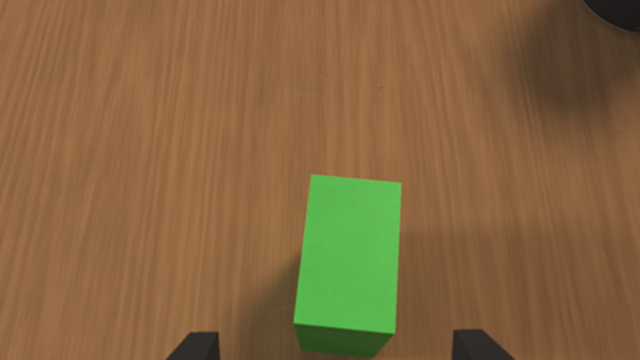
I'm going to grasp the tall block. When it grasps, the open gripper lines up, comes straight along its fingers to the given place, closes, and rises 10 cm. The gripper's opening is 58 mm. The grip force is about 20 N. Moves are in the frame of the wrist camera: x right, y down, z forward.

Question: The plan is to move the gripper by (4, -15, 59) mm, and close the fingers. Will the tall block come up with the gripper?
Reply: Yes.

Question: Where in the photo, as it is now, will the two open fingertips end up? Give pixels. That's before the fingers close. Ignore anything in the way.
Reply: (261, 252) and (422, 250)

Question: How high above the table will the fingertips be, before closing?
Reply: 41 mm

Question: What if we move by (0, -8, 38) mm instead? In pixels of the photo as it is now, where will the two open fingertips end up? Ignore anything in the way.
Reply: (241, 285) and (423, 283)

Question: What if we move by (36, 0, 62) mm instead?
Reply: (349, 293) and (507, 291)

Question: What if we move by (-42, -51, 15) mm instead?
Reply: (79, 144) and (288, 143)

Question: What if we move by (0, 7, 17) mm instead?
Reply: (231, 353) and (437, 351)
